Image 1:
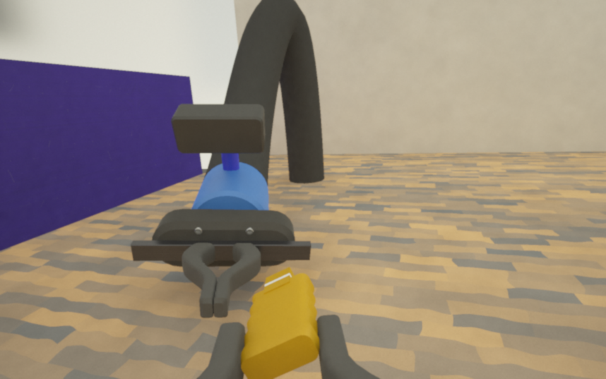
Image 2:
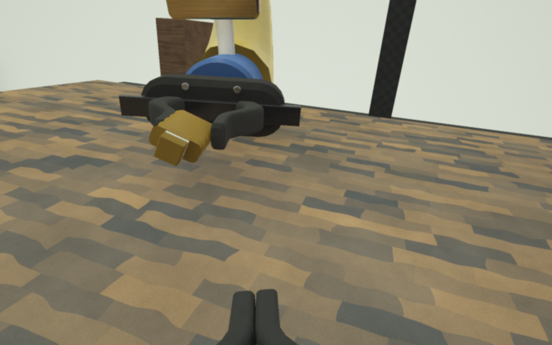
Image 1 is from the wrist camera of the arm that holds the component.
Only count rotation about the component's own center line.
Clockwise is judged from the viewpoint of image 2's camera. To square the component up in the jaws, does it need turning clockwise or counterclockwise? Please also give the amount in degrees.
23 degrees counterclockwise
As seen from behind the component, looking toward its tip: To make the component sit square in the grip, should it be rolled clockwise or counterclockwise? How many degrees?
23 degrees clockwise
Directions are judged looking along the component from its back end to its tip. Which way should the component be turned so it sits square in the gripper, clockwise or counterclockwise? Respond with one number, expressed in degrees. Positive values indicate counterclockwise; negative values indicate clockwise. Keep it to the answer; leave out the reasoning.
-23
